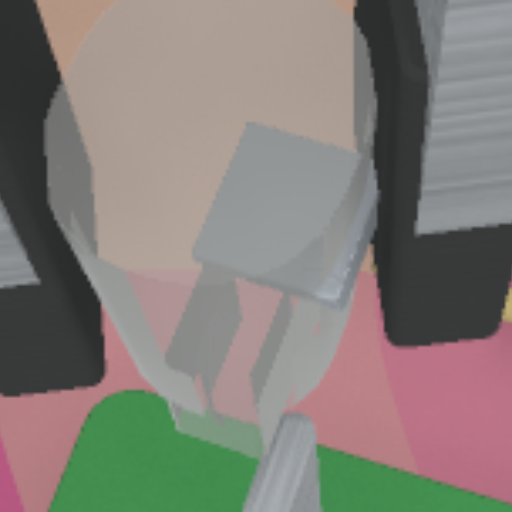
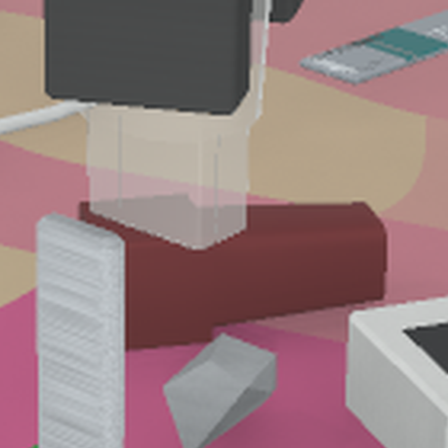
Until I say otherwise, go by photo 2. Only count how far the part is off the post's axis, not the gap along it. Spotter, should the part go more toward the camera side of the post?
No

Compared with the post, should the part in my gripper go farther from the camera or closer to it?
It should go farther from the camera.

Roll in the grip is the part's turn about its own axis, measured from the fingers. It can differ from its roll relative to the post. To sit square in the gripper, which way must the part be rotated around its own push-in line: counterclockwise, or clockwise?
It must be rotated counterclockwise, by 27 degrees.

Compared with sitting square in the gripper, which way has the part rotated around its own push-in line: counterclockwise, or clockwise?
It has rotated clockwise, by 27 degrees.

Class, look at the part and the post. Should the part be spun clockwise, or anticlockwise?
anticlockwise

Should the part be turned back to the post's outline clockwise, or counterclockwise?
counterclockwise

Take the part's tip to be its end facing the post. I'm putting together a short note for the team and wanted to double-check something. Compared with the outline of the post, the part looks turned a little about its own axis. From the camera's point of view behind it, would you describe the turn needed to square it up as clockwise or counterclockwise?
Counterclockwise

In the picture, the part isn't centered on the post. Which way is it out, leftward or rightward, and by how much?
Rightward, 10.1 mm

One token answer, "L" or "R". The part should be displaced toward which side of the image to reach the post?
L

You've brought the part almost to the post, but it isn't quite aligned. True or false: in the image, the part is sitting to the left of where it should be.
False
